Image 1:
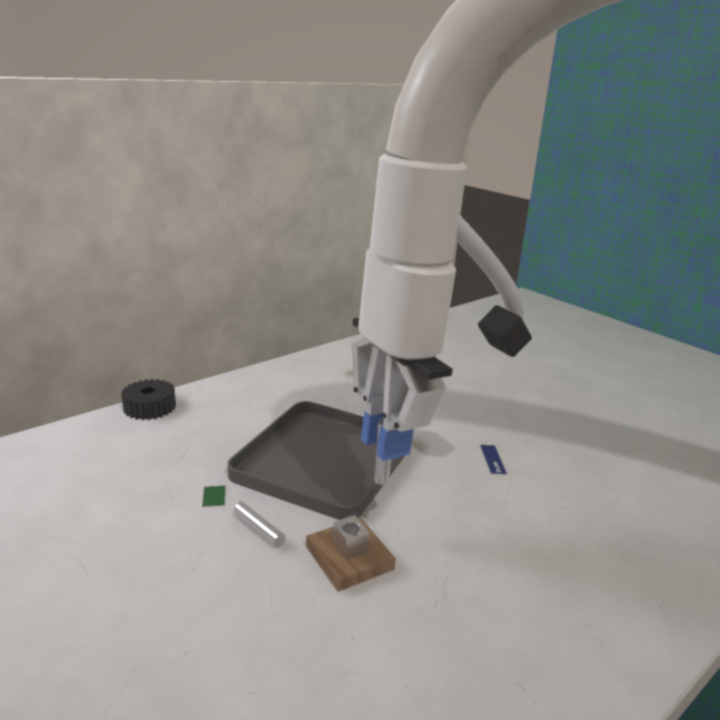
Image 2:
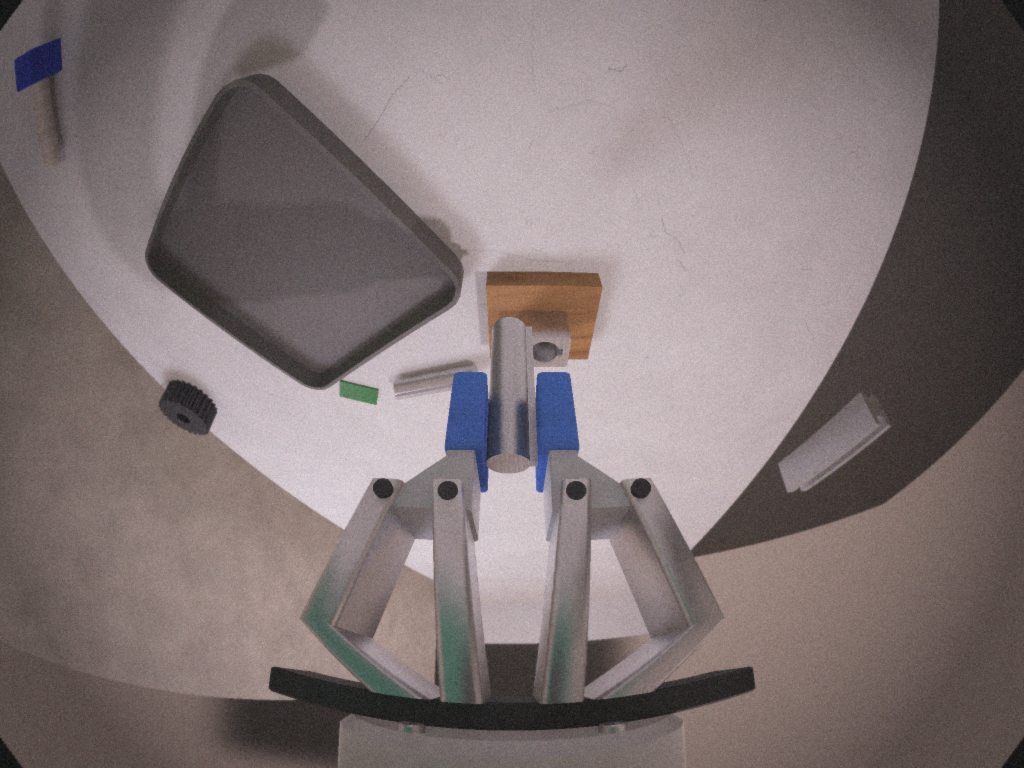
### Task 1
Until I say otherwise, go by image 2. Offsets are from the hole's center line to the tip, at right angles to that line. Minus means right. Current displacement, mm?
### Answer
13.7 mm
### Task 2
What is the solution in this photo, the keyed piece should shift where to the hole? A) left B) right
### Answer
B
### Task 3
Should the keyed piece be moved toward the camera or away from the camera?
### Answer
away from the camera
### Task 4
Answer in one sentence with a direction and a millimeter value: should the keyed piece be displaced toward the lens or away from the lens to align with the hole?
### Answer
It should be displaced 36.3 mm away from the lens.
